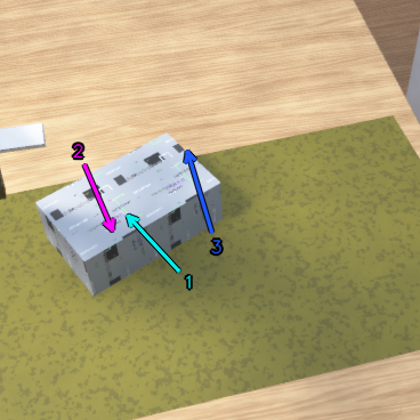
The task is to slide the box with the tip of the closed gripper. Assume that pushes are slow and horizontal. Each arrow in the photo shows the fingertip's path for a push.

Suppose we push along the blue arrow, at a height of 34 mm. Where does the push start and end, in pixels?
From (211, 231) to (187, 151)

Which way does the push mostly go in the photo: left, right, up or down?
up

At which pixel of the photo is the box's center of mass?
(131, 210)

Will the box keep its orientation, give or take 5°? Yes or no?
No
